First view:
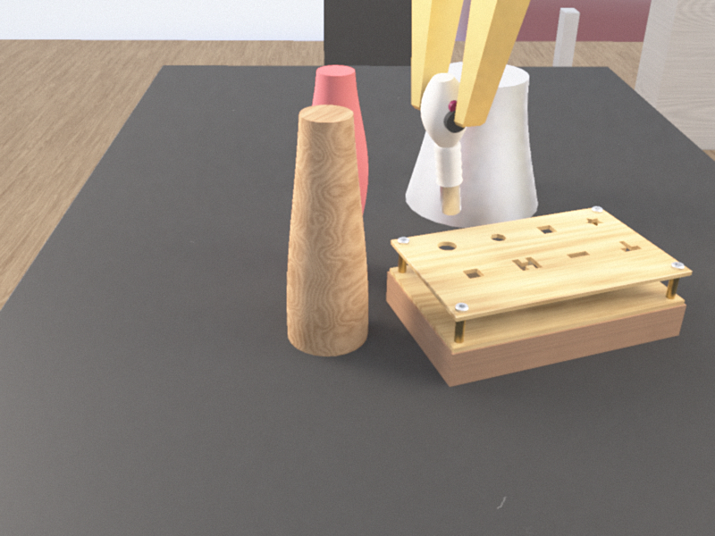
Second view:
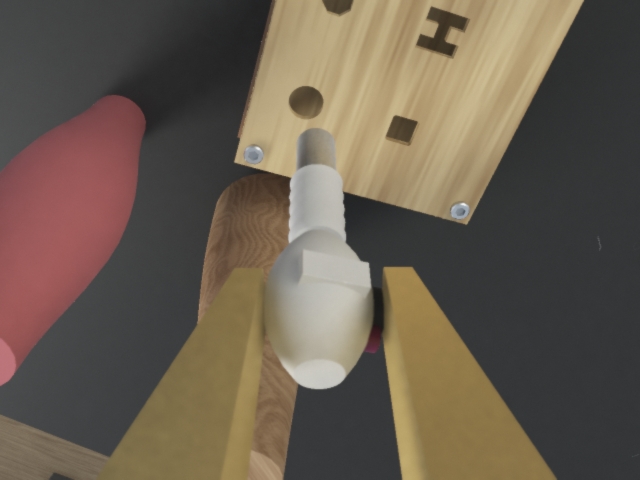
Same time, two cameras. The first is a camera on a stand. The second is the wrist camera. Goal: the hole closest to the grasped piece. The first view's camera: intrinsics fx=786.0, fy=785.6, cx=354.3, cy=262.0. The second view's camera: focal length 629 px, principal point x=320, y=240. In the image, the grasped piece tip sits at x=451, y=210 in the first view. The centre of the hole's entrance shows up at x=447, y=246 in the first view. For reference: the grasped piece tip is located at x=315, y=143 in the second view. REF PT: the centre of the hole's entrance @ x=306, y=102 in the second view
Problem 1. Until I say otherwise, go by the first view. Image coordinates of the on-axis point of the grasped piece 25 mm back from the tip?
x=448, y=170

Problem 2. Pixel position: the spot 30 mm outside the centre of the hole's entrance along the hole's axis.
x=450, y=198

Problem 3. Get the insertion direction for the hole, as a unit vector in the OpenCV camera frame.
[-0.01, 0.87, 0.49]

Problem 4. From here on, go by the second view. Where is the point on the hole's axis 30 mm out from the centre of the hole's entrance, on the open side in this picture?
x=304, y=144

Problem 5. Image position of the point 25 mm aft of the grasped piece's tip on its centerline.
x=316, y=200

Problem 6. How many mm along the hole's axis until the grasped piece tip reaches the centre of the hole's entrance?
24.6 mm

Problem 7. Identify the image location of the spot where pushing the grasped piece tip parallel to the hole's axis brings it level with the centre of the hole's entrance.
x=316, y=109

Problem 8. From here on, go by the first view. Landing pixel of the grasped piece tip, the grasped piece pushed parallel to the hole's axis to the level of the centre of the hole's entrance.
x=447, y=249

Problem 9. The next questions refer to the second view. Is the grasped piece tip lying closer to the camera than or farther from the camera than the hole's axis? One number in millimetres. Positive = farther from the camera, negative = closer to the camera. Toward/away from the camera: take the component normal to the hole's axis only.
2.1

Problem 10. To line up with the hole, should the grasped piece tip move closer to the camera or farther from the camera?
closer

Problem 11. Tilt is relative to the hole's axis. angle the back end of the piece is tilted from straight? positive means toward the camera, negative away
-10°

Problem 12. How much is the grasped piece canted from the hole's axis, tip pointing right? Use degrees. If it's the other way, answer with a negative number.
-1

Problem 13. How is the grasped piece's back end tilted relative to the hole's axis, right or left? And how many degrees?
1° right
